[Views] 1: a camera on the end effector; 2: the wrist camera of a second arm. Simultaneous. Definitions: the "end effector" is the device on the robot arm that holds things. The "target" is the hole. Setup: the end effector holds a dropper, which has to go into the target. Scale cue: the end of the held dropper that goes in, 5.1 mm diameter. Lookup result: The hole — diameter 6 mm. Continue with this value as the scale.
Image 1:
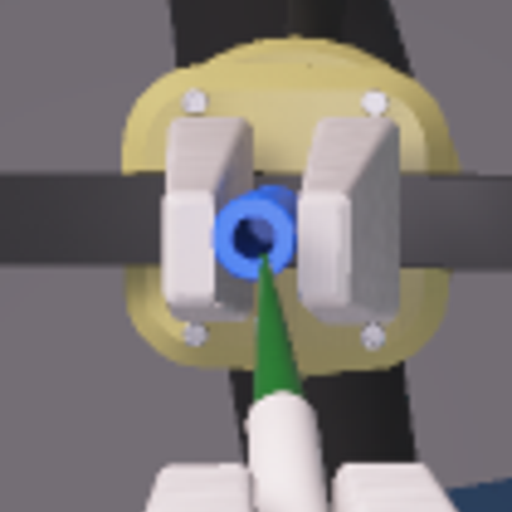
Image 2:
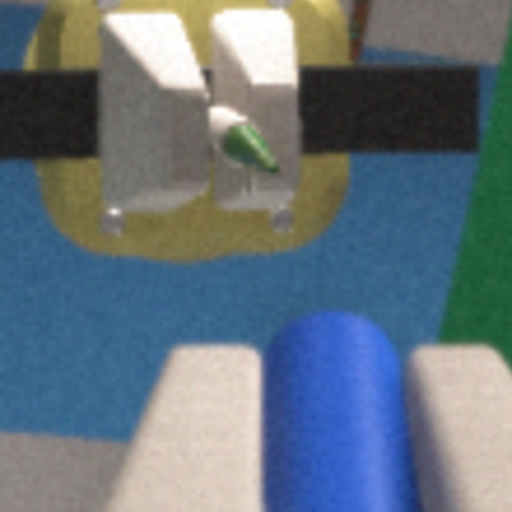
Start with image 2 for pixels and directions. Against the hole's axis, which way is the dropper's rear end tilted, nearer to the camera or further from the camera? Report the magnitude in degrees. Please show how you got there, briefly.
Tip at x=274, y=169
50 mm back along its center line: x=237, y=140
If it were straight, that would be at x=270, y=41
The difference has a component of 92.3 px further from the camera
At about 7.02 px/mm, that's 92.3 / 7.02 = 13.1 mm
Its rear end leans asin(13.1 / 50) = 15° that way, so its tip points nearer to the camera
=> 15° further
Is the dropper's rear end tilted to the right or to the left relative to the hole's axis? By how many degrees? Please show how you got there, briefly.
Tip at x=274, y=169
50 mm back along its center line: x=237, y=140
If it were straight, that would be at x=270, y=41
The difference has a component of 38.8 px to the left
At about 7.4 px/mm, that's 38.8 / 7.4 = 5.2 mm
Its rear end leans asin(5.2 / 50) = 6° that way, so its tip points to the right
=> 6° left
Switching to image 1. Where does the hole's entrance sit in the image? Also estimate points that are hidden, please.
x=253, y=238
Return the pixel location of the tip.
x=264, y=257
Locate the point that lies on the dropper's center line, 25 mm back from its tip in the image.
x=273, y=344
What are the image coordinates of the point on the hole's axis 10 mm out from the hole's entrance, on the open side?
x=249, y=242
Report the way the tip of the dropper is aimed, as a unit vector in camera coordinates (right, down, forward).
[0.00, -0.45, 0.89]
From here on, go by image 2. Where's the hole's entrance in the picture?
x=329, y=373
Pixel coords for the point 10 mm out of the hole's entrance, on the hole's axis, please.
x=324, y=321
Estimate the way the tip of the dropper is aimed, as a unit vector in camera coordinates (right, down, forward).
[0.10, 0.20, -0.98]
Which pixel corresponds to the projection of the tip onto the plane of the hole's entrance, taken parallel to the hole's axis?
x=280, y=367
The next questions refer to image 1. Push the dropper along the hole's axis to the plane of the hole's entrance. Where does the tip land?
x=283, y=234
